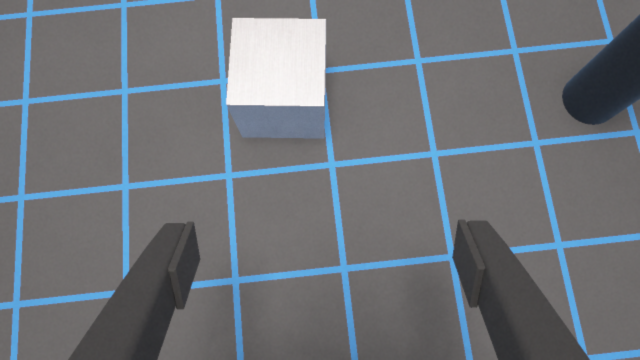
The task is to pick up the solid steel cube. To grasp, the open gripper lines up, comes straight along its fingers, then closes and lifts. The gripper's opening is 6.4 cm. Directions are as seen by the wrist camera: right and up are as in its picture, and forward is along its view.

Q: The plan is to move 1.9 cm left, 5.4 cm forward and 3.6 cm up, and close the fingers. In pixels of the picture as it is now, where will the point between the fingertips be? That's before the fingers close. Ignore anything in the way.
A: (272, 120)

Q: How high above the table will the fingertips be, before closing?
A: 3.6 cm

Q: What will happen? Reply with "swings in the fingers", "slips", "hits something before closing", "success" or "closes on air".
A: closes on air
